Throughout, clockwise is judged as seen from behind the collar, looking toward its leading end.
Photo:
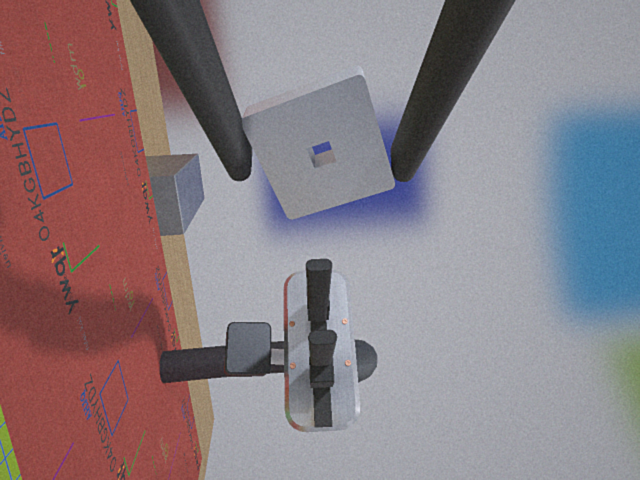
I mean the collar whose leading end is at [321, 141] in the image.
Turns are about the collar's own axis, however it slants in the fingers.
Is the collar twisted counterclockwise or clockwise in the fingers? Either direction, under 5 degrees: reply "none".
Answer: counterclockwise
